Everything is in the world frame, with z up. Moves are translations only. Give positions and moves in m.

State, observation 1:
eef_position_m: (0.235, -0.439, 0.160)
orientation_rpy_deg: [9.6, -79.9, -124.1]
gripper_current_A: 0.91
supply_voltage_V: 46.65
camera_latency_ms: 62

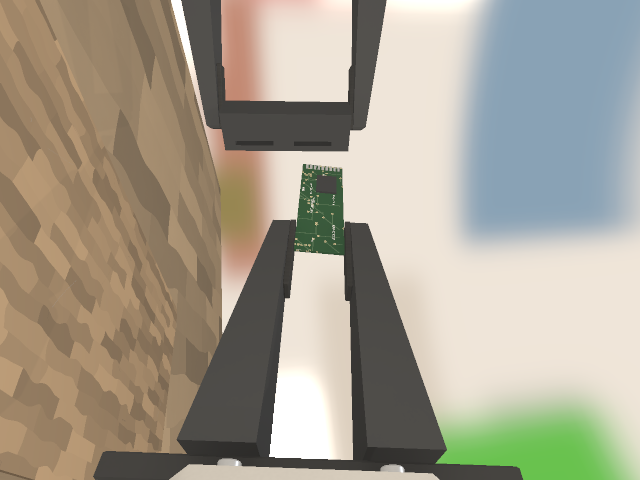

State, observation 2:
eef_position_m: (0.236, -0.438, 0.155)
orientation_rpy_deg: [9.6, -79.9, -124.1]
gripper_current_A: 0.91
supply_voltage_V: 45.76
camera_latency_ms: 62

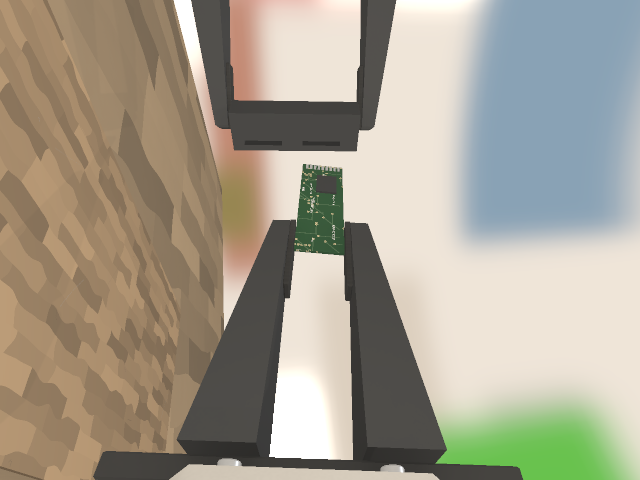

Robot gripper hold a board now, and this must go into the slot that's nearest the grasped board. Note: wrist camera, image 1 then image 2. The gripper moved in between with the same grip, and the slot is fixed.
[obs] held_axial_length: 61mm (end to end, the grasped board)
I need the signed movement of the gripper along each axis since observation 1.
(0.001, 0.001, -0.005)
